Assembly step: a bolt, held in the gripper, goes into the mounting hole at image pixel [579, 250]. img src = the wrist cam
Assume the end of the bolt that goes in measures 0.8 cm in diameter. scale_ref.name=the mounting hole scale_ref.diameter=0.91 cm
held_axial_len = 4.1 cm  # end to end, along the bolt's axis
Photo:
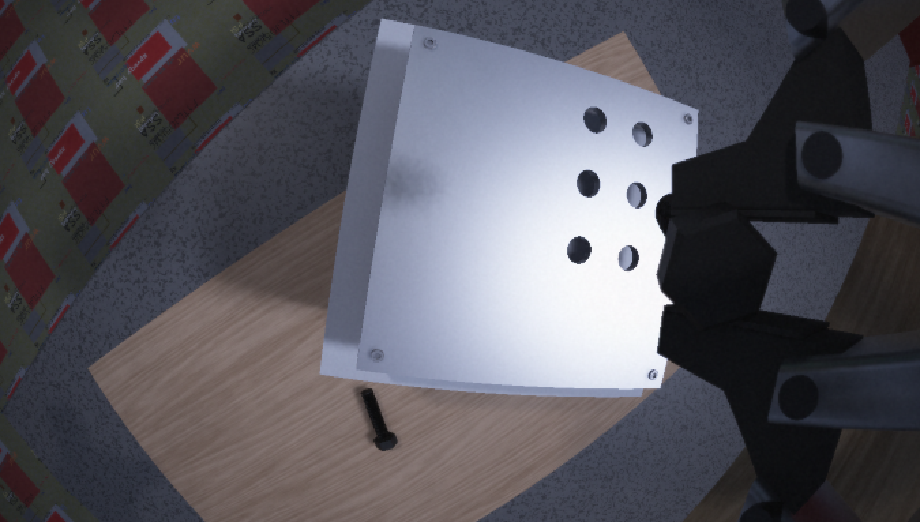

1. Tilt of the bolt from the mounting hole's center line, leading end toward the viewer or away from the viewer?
away
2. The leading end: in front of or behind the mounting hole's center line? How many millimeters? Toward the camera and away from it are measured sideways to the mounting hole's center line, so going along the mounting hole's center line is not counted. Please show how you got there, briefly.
Leading end at (673, 212), mounting hole at (579, 250)
Gap along the axis ≈ 58.2 mm
Pushed straight in, it lands at (552, 216)
Its miss has a component of 28.2 px toward the viewer
Scale that way ≈ 2.81 px/mm
Offset = 28.2 / 2.81 = 10.0 mm
=> in front, 10.0 mm
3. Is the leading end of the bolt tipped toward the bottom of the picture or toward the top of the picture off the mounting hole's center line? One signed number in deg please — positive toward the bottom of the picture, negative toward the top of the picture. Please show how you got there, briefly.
Leading end at (673, 212)
30 mm back along its center line: (703, 249)
If it were straight, that would be at (797, 207)
The difference has a component of 47.4 px toward the bottom of the picture
At about 7.42 px/mm, that's 47.4 / 7.42 = 6.4 mm
Its rear end leans asin(6.4 / 30) = 12° that way, so its leading end points toward the top of the picture
=> -12
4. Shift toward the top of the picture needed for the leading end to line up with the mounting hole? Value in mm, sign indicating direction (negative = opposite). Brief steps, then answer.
Leading end at (673, 212), mounting hole at (579, 250)
Gap along the axis ≈ 58.2 mm
Pushed straight in, it lands at (552, 216)
Its miss has a component of 32.2 px toward the top of the picture
Scale that way ≈ 3.18 px/mm
Offset = 32.2 / 3.18 = 10.1 mm
=> -10.1
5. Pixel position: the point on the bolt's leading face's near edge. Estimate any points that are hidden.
(655, 208)
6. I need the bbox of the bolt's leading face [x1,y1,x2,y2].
[654, 192, 692, 231]
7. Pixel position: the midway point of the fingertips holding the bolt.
(689, 260)
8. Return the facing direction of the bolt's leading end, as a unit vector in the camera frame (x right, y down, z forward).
[0.38, -0.19, 0.90]
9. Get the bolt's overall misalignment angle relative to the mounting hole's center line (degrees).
34°
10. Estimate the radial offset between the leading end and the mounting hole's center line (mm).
14.3 mm
